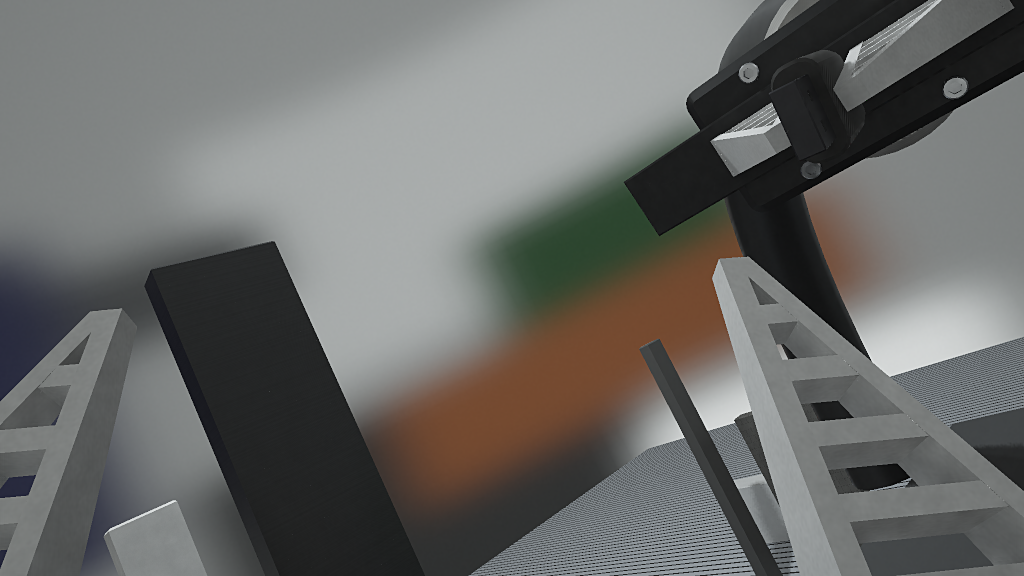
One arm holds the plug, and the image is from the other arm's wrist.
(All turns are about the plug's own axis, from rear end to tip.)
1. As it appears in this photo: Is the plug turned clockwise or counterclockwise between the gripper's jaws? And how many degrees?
clockwise, 7°
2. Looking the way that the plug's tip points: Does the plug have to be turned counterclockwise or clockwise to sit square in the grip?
clockwise
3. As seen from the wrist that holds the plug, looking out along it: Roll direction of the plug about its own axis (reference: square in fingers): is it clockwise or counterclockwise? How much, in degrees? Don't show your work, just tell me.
counterclockwise, 7°
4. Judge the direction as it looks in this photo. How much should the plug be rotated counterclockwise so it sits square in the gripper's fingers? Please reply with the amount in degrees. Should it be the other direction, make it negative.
+7
